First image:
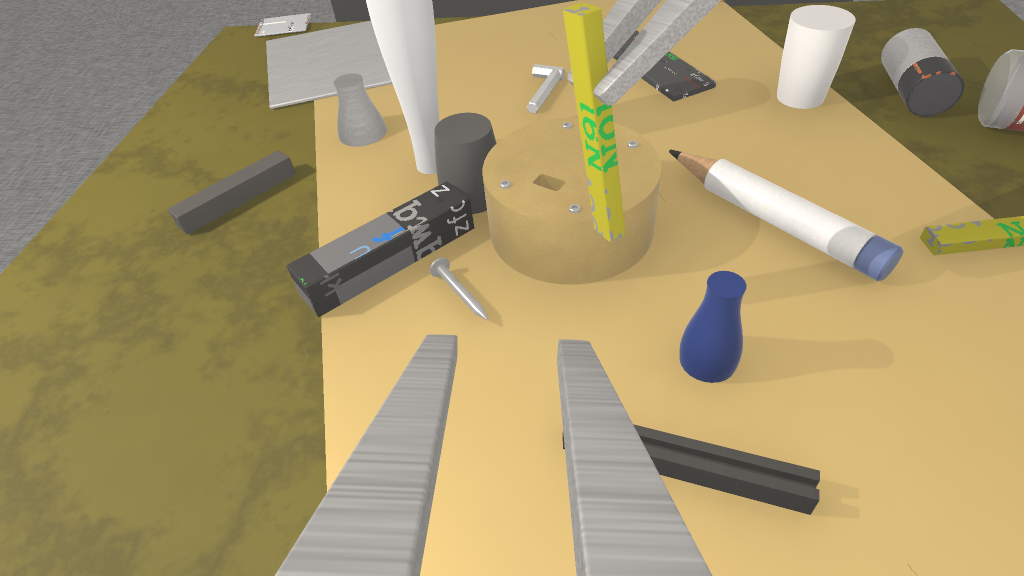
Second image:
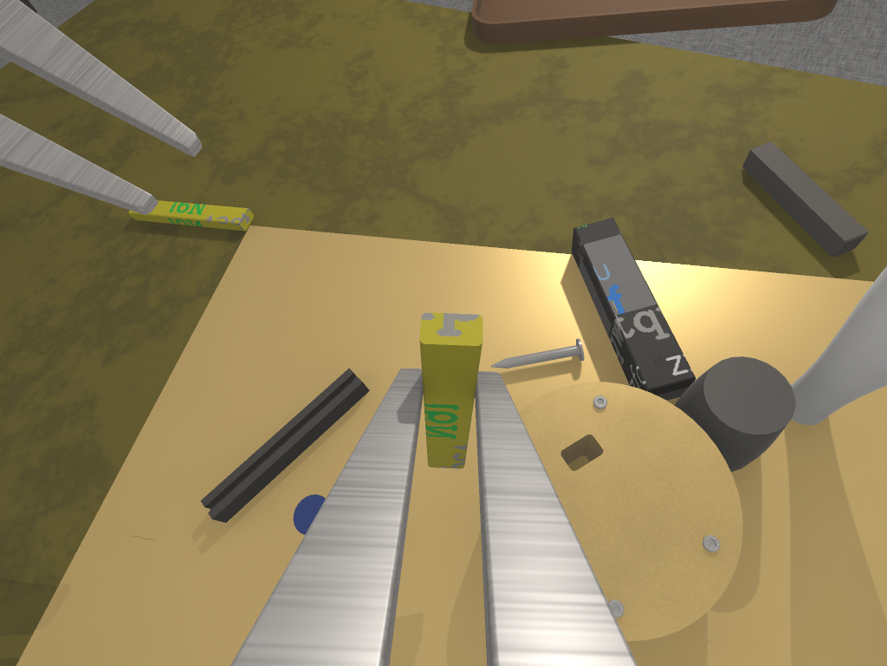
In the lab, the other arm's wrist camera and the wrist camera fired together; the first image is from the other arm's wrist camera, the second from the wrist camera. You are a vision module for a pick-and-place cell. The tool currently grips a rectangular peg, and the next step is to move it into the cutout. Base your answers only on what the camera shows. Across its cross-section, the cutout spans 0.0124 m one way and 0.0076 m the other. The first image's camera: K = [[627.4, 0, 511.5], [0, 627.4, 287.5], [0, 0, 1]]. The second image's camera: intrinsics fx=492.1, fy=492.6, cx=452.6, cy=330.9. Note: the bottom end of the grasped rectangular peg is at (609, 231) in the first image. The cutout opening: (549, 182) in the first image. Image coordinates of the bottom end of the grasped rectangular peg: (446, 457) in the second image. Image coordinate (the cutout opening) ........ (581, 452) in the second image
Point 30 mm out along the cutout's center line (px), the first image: (546, 118)
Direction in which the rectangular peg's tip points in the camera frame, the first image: [0.20, 0.77, 0.60]
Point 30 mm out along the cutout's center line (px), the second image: (589, 422)
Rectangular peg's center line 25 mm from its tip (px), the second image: (447, 429)
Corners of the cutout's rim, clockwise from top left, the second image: (558, 452), (590, 432), (605, 452), (572, 472)
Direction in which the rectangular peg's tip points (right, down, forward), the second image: [-0.02, 0.53, 0.85]
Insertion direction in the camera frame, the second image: [0.16, 0.48, 0.86]
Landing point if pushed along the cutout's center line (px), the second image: (449, 460)
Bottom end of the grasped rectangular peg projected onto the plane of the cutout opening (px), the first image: (609, 241)
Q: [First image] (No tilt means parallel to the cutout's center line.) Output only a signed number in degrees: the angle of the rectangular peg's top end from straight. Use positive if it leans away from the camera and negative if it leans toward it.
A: 7
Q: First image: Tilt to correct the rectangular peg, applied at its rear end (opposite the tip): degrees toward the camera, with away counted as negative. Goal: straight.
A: 7°
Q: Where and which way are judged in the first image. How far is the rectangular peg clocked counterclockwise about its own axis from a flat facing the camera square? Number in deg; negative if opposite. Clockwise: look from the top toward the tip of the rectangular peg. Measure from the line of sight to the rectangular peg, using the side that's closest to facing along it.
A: 27
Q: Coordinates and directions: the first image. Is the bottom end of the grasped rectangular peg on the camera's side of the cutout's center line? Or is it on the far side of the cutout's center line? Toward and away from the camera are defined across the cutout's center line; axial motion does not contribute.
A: Camera's side
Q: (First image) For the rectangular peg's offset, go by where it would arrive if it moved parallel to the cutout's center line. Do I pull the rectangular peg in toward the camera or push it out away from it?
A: Push it out away from the camera, 37 mm.
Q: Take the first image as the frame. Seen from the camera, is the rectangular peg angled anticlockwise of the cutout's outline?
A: No
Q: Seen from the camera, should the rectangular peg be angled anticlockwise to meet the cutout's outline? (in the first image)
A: Yes
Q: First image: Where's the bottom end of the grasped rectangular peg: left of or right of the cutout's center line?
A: Right
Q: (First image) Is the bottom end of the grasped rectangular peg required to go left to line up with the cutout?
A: Yes
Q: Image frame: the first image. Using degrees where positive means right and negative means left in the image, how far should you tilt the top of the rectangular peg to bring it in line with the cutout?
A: 8°
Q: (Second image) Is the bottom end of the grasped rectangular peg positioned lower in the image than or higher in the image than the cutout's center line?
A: Lower
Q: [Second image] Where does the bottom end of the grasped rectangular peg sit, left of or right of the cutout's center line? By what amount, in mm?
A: 44 mm left
